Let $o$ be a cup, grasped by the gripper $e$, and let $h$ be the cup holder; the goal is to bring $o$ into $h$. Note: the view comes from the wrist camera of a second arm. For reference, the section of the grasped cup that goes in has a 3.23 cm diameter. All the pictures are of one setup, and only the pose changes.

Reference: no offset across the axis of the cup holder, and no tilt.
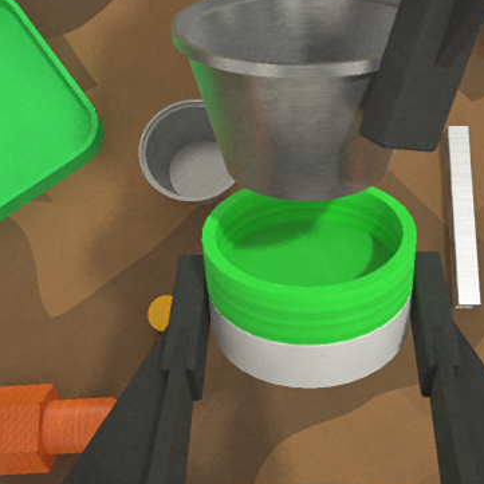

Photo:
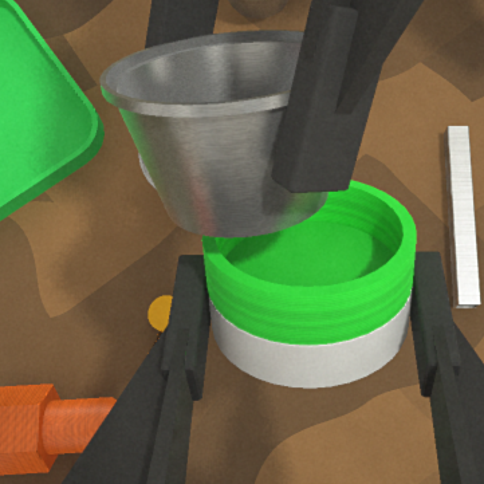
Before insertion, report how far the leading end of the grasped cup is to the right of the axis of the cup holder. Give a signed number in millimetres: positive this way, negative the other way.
-12.2
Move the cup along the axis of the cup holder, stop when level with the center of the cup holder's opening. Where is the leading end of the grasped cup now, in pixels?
[250, 232]
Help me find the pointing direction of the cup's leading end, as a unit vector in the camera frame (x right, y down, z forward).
[0.07, 0.88, 0.47]

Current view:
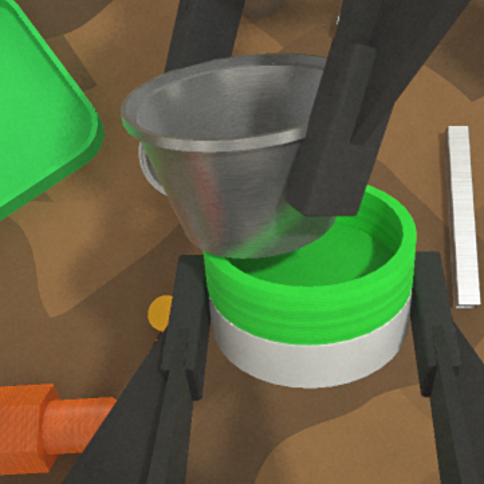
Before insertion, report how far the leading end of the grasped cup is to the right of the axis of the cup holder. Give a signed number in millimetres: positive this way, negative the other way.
-9.9
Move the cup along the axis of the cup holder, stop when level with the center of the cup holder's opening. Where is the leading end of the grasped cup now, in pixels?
[261, 221]
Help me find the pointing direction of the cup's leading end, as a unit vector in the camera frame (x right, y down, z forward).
[0.08, 0.87, 0.49]

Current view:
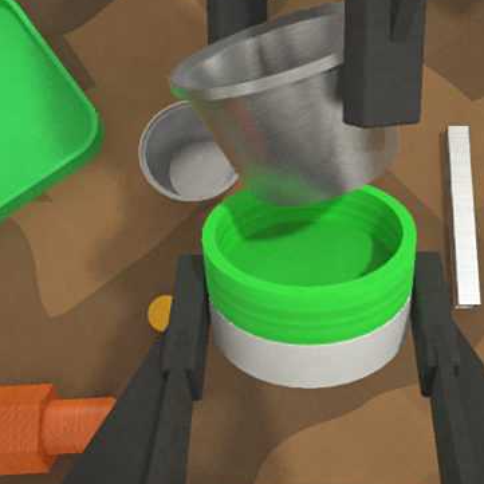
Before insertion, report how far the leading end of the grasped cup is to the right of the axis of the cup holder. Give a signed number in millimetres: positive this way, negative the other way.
3.1
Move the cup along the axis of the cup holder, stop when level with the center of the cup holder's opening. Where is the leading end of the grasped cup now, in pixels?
[323, 209]
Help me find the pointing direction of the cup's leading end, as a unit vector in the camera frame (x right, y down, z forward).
[0.29, 0.85, 0.44]

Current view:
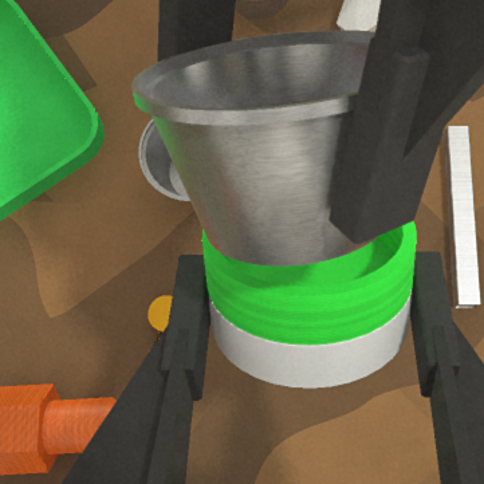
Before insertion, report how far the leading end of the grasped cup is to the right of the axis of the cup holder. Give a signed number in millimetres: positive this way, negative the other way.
-2.1
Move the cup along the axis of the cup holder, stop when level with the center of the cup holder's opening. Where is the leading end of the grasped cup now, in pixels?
[299, 281]
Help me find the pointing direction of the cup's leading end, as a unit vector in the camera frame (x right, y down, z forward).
[0.10, 0.89, 0.44]

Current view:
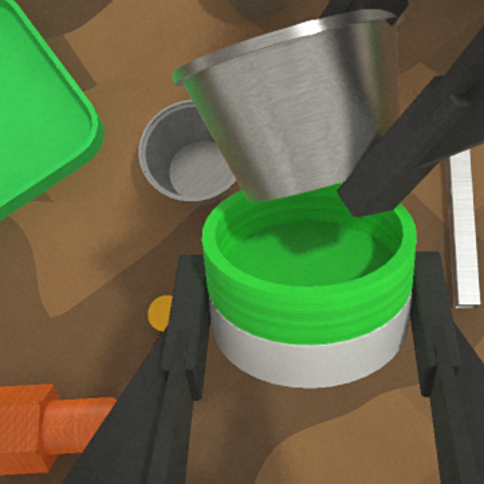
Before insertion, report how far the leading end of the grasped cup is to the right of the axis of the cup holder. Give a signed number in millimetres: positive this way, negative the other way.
3.2
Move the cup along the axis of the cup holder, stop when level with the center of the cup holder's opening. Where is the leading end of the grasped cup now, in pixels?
[324, 222]
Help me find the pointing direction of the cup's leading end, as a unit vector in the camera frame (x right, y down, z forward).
[0.27, 0.95, 0.13]
